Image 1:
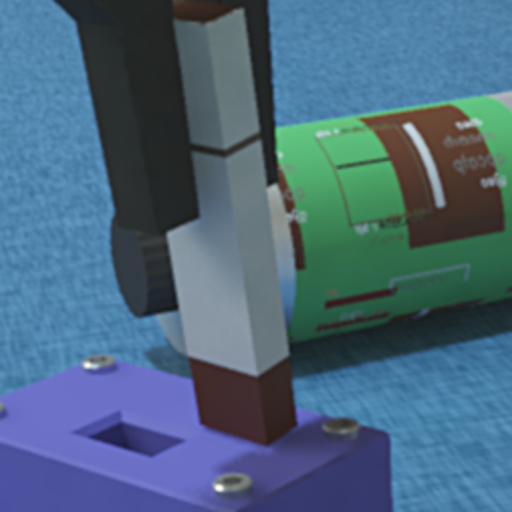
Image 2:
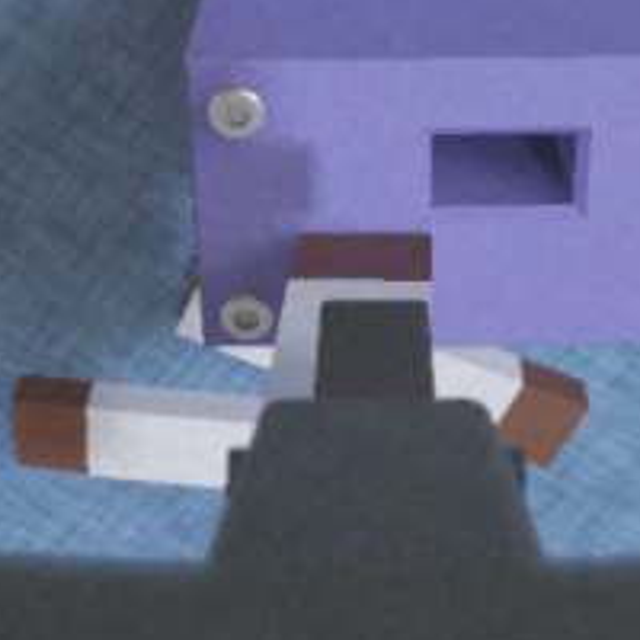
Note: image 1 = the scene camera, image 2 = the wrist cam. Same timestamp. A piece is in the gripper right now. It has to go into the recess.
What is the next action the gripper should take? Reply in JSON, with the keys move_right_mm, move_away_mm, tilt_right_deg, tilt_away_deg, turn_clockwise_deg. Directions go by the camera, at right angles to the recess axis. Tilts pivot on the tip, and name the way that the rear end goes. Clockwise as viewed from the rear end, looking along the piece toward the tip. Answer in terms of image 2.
{"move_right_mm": 16.0, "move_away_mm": -9.3, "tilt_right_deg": 1, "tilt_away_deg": 8, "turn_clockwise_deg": 0}
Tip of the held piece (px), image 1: [248, 425]
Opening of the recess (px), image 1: [135, 432]
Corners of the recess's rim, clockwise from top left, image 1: [81, 431], [121, 413], [191, 433], [151, 452]
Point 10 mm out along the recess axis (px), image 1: [129, 374]
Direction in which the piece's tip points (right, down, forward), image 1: [0.10, 0.83, 0.56]
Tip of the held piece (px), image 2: [365, 264]
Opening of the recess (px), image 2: [504, 176]
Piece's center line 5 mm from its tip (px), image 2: [363, 282]
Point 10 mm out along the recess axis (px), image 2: [512, 221]
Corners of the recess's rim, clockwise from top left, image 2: [431, 139], [579, 137], [574, 210], [430, 213]
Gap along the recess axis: 1 mm
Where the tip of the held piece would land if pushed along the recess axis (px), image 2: [365, 260]
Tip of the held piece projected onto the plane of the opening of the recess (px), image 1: [249, 431]

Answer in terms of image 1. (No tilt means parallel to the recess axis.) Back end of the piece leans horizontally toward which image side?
Left

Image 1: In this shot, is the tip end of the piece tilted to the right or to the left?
It's tilted to the right.
